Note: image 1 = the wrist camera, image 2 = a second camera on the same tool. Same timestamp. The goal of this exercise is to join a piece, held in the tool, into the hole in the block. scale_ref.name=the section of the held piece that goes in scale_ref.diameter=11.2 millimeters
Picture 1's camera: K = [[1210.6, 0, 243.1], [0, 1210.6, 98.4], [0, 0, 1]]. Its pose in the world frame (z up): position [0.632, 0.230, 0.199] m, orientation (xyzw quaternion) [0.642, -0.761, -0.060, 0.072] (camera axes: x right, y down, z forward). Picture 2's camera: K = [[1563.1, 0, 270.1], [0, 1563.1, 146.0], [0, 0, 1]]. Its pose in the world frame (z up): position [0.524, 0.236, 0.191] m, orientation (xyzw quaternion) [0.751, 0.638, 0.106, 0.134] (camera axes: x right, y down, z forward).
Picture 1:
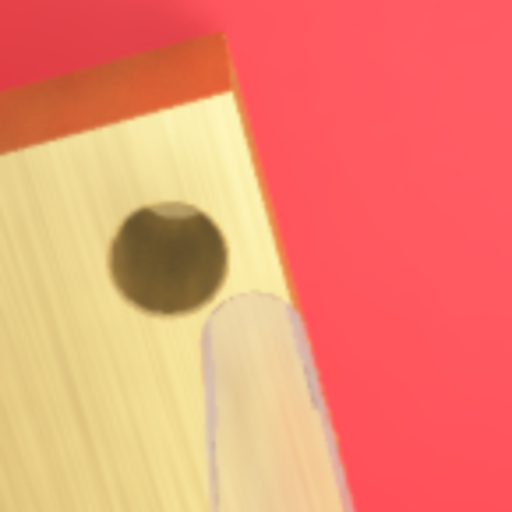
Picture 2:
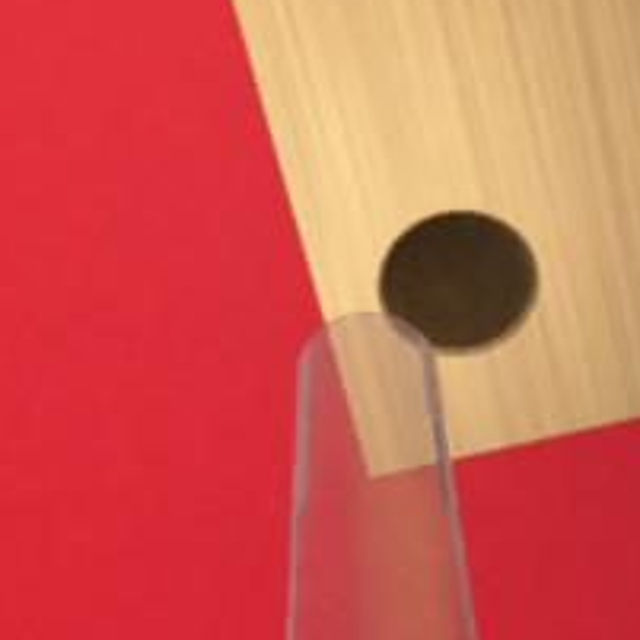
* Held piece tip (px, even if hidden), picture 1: [252, 338]
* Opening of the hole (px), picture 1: [168, 260]
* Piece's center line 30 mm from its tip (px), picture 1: [276, 486]
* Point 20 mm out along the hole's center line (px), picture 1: [162, 320]
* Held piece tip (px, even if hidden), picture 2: [367, 370]
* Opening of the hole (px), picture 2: [458, 284]
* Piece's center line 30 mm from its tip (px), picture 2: [378, 589]
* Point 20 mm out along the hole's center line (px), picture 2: [483, 388]
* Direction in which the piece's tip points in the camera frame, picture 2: [0.04, -0.32, 0.95]
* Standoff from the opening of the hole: 20.6 mm
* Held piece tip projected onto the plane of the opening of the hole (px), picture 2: [357, 265]
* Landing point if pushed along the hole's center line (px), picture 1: [246, 274]
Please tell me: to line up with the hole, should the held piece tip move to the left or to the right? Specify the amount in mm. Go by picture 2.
Right, 8.9 mm
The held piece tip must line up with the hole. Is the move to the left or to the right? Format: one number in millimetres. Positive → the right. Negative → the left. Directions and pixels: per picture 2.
8.9
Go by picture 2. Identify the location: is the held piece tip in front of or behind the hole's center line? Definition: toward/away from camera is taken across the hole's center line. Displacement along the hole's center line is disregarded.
In front
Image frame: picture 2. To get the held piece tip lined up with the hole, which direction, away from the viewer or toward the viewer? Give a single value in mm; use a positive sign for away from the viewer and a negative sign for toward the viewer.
3.6
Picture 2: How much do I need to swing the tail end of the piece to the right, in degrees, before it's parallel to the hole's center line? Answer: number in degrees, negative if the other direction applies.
1
